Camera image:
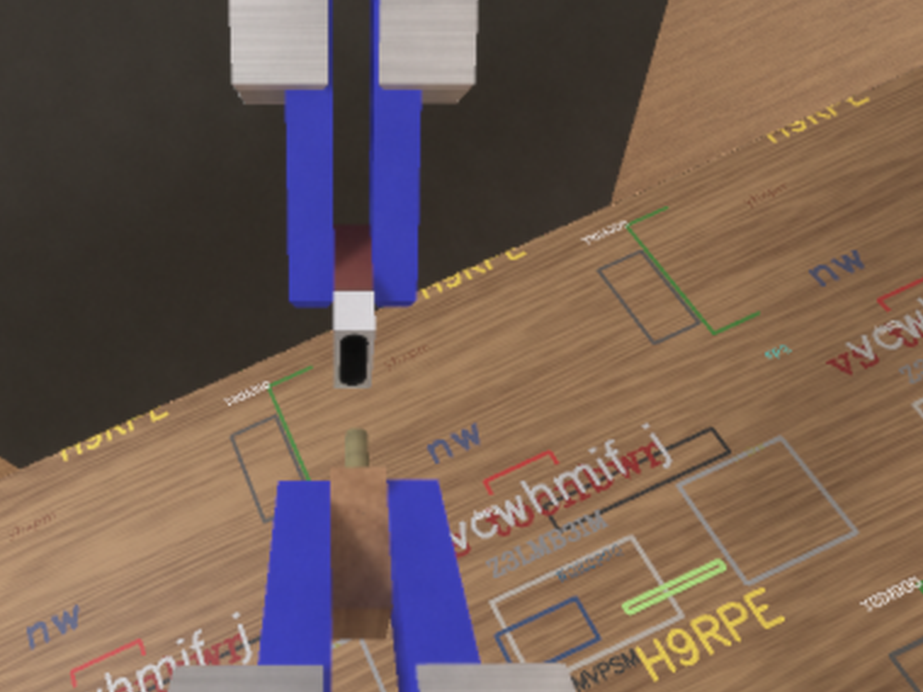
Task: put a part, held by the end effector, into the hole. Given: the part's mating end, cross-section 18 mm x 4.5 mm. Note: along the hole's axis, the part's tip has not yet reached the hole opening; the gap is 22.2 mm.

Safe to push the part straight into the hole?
Yes. It's lined up and straight, so slide it straight in.
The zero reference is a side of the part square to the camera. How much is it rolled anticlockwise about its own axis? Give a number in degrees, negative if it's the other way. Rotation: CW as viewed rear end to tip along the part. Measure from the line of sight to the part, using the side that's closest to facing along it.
-2.2
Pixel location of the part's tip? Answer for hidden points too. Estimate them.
(355, 448)
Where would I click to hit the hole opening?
(353, 361)
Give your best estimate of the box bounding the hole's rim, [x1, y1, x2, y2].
[339, 334, 368, 385]
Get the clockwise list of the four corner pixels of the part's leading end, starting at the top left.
(346, 428), (367, 428), (364, 467), (344, 467)
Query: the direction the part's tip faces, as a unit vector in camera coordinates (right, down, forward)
[-0.01, -0.85, 0.53]
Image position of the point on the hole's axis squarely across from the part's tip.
(355, 448)
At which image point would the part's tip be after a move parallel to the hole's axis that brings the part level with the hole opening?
(353, 361)
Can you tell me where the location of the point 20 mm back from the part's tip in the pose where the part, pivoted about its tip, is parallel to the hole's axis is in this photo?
(358, 540)
